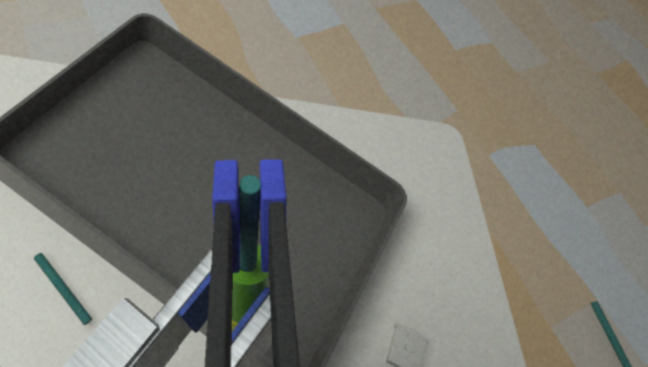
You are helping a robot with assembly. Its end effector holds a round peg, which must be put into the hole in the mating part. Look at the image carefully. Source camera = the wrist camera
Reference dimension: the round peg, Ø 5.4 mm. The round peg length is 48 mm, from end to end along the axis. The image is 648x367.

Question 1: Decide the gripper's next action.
Tilt the round peg's back end 11.0 deg further from the camera, pivoting on its tip. Shift the round peg 2 mm further from the camera. Then slide it straight in.

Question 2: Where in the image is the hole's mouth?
[247, 263]

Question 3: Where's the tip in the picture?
[248, 264]

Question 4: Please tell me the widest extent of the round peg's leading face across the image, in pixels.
17 px

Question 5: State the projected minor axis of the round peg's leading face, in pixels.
16 px

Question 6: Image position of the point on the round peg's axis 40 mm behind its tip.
[249, 200]

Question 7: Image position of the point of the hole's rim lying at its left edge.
[236, 262]

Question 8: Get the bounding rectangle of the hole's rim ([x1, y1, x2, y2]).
[236, 254, 258, 272]

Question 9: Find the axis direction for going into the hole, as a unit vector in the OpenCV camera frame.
[-0.06, 0.75, 0.66]

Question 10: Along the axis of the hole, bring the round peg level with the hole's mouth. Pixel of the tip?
[248, 269]

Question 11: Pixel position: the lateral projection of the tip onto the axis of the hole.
[247, 257]

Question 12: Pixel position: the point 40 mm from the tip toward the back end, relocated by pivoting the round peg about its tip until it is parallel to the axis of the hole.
[254, 176]

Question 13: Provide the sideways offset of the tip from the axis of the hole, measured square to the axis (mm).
3 mm

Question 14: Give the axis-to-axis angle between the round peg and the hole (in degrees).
11.1 deg
